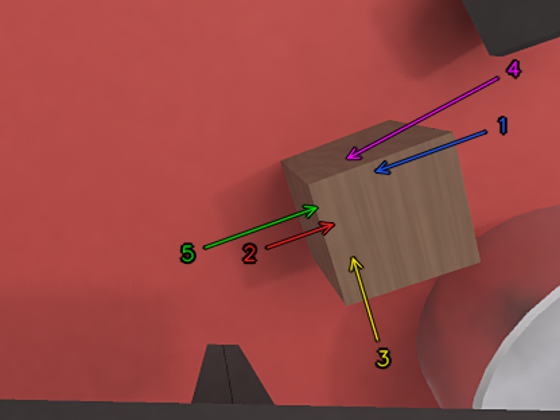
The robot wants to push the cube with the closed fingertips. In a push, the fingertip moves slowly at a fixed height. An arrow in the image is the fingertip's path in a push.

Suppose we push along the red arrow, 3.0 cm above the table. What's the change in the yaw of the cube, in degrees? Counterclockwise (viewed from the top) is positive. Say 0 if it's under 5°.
0

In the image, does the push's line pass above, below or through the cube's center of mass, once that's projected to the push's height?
Through it

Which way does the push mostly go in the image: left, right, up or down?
right

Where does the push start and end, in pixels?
From [267, 247] to [332, 224]
